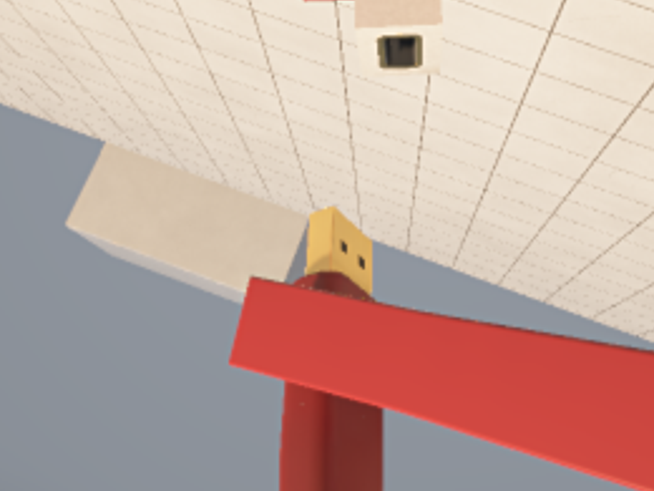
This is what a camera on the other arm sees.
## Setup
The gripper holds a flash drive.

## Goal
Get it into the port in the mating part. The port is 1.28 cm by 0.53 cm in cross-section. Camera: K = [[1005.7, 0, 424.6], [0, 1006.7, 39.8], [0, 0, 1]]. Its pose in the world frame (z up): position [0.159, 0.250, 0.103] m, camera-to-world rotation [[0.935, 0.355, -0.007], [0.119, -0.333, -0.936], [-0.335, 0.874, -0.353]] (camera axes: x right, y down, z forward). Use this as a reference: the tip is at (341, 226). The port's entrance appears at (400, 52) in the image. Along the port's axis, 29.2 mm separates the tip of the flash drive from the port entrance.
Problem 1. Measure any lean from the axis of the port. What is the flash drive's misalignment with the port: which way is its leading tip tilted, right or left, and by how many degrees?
Right, 2 degrees
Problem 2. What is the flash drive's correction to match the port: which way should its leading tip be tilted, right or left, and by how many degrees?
Left, 2 degrees
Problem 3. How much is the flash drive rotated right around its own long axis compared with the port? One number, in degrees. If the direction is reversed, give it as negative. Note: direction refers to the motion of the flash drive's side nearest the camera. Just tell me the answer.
-27
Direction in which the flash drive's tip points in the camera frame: [-0.03, -0.73, 0.68]
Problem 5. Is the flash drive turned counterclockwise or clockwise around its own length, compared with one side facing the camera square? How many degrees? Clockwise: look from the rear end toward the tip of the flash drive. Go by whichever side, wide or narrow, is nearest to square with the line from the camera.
Counterclockwise, 32°
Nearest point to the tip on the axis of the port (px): (408, 223)
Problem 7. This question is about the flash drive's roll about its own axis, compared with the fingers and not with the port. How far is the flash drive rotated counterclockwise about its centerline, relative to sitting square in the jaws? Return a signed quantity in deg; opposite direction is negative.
-1
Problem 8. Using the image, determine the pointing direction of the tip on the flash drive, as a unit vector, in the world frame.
[-0.29, -0.39, -0.87]
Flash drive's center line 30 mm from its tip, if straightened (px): (346, 431)
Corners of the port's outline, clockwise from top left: (383, 38), (415, 36), (415, 65), (385, 67)
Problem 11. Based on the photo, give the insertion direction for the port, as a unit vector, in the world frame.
[-0.38, -0.07, -0.92]
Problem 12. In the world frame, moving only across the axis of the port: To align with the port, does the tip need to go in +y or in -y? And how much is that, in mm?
+y, 1.1 mm
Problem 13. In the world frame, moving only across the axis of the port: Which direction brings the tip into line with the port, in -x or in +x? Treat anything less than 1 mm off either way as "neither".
+x
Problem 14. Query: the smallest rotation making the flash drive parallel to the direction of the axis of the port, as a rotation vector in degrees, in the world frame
[18, 4, -8]
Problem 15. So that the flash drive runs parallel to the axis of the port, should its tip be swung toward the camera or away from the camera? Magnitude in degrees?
Toward, 19°
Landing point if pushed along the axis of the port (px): (337, 55)
